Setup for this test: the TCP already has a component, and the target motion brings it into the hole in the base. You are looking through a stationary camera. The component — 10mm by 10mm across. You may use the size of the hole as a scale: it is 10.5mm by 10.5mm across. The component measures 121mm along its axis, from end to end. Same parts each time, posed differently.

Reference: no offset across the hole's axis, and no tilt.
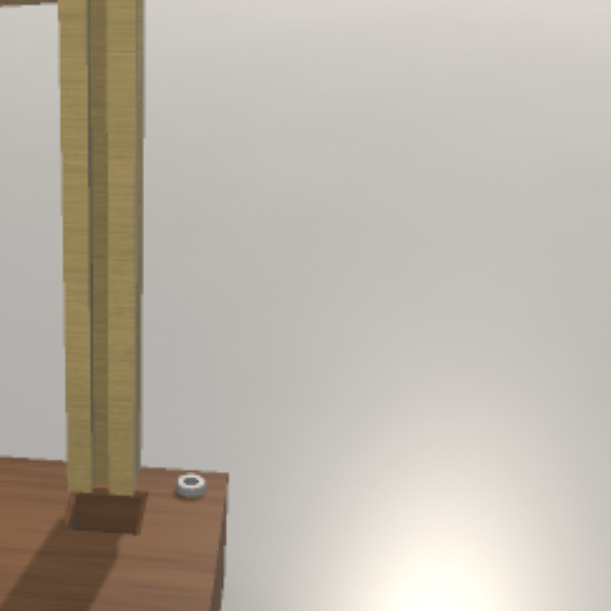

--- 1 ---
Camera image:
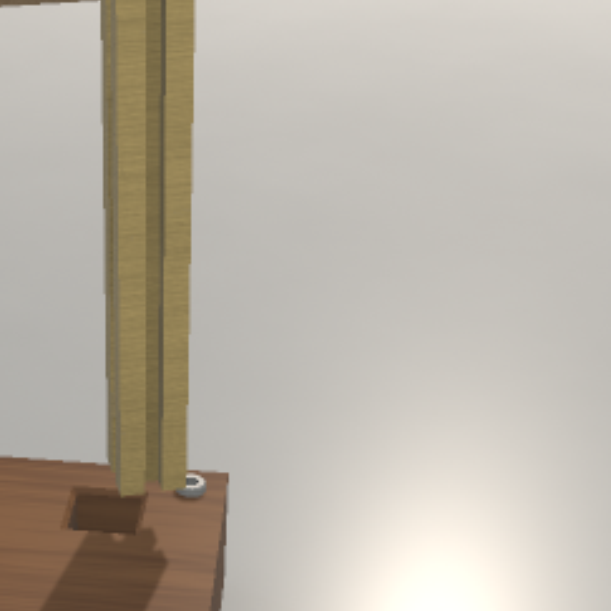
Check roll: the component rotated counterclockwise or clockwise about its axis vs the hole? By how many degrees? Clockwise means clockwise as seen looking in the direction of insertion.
19° counterclockwise
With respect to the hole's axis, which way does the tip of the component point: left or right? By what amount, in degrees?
0°
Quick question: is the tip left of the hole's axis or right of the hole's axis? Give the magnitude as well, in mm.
6.3 mm right
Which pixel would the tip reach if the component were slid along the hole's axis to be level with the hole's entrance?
(145, 513)
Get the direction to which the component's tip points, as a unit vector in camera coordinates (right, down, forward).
[0.06, 0.84, 0.53]

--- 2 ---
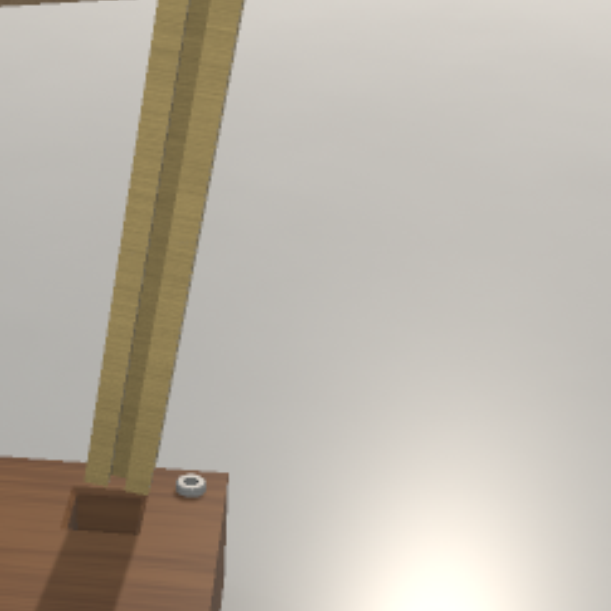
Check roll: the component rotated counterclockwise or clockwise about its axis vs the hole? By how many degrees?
2° clockwise
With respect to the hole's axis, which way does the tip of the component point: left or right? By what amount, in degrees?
7° left
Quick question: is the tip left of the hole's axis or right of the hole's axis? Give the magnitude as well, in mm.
2.6 mm right
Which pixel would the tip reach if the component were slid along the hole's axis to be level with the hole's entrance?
(121, 500)
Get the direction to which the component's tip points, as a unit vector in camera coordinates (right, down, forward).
[-0.07, 0.77, 0.64]

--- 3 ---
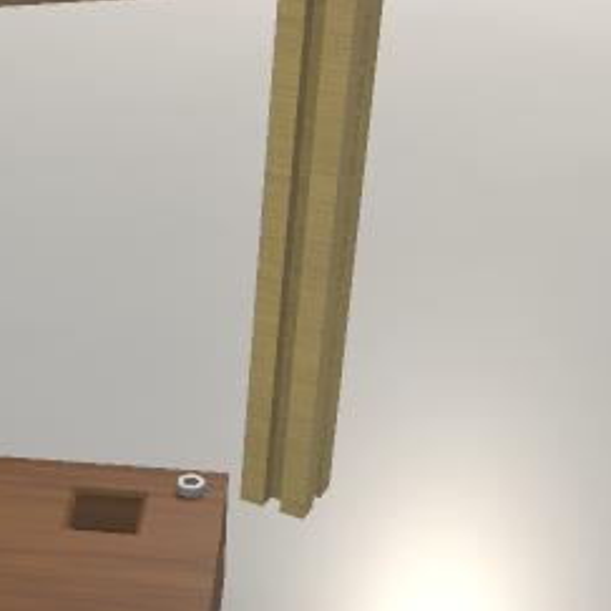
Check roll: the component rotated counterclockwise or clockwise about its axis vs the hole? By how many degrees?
21° clockwise
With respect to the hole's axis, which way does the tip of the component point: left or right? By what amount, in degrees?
1° left
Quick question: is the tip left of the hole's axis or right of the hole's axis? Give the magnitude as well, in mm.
27.0 mm right
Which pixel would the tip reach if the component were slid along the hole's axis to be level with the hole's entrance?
(282, 530)
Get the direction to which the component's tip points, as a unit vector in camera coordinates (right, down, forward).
[0.03, 0.85, 0.52]

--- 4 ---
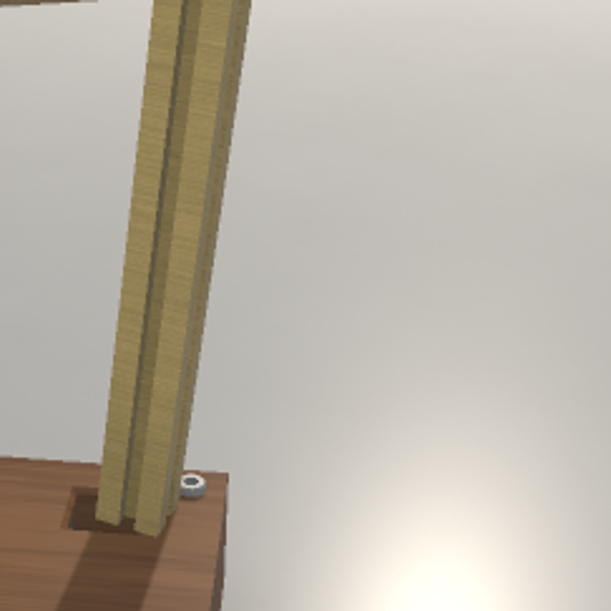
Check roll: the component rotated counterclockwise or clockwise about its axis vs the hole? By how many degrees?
13° clockwise
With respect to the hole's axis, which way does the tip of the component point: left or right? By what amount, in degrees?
6° left
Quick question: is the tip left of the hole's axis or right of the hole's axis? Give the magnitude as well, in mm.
5.0 mm right
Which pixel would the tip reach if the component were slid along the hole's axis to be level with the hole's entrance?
(137, 514)
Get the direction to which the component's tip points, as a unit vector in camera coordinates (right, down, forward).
[-0.05, 0.84, 0.54]

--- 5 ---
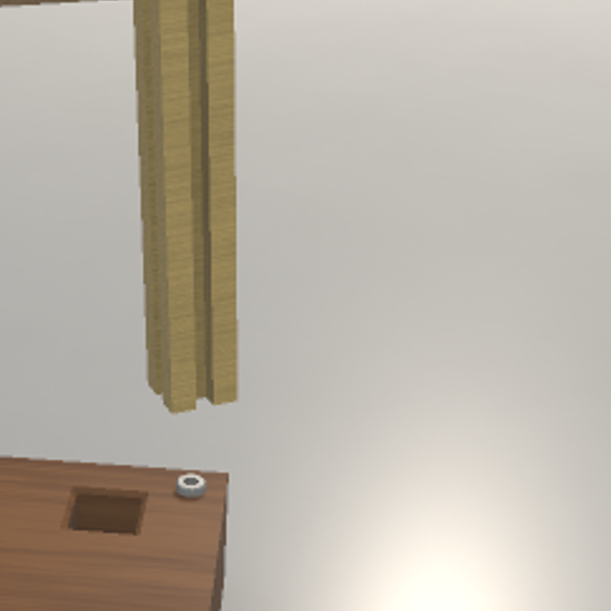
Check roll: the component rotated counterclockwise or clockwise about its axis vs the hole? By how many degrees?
27° counterclockwise
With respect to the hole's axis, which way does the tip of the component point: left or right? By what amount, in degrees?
2° right
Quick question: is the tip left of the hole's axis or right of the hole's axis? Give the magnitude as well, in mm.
12.8 mm right
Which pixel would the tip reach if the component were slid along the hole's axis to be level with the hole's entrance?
(188, 522)
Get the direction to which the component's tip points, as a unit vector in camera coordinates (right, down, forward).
[0.09, 0.88, 0.47]

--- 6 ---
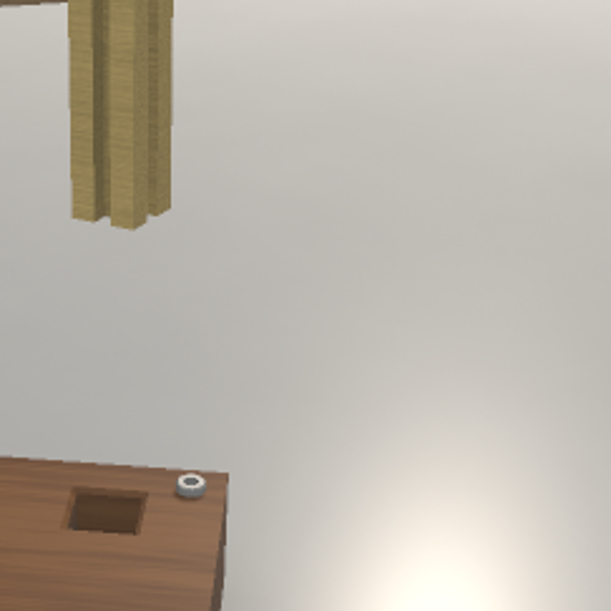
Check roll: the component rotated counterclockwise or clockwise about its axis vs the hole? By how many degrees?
24° clockwise
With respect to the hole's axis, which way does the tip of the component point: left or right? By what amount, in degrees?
0°
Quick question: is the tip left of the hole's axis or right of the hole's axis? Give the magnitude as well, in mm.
2.5 mm right
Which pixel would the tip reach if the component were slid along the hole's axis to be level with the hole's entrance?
(121, 511)
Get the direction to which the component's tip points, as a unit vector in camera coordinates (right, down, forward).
[0.04, 0.90, 0.44]

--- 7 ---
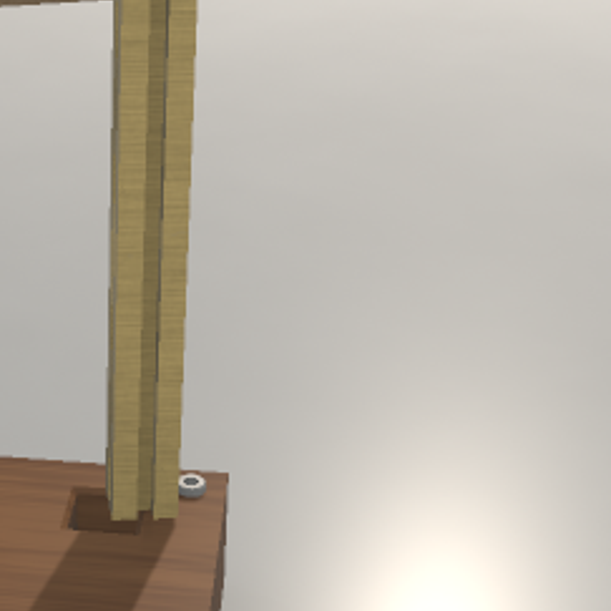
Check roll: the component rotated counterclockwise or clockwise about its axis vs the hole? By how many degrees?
14° counterclockwise
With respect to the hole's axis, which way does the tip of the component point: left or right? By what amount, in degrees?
1° left
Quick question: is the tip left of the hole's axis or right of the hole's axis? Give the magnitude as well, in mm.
5.6 mm right
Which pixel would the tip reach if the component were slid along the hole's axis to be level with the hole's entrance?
(140, 506)
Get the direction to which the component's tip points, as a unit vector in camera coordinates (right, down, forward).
[0.02, 0.90, 0.43]
